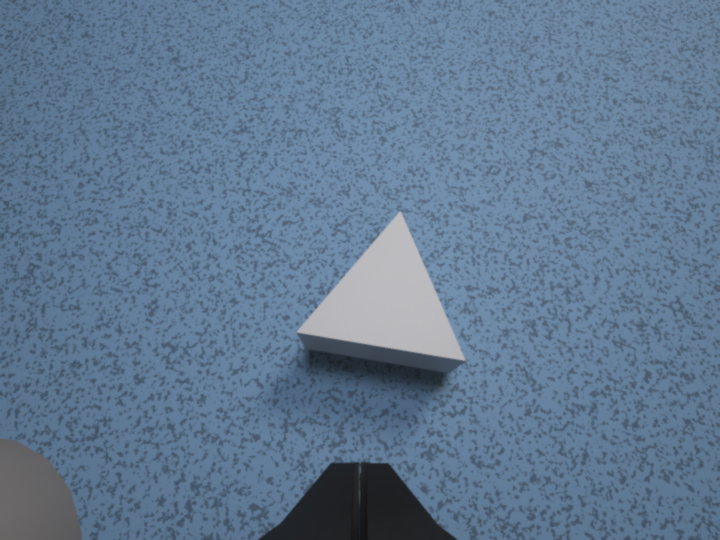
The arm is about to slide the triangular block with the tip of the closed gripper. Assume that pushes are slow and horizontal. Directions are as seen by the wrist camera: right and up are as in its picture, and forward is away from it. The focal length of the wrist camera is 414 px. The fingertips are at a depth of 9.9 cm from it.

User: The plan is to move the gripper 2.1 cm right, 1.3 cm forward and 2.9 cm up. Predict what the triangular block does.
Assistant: It slides, and turns counterclockwise by about 25° (seen from above).

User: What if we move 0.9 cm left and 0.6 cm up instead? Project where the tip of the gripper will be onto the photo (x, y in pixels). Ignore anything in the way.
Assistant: (321, 448)

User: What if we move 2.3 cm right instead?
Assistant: (457, 474)

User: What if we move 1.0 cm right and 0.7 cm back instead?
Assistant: (404, 490)
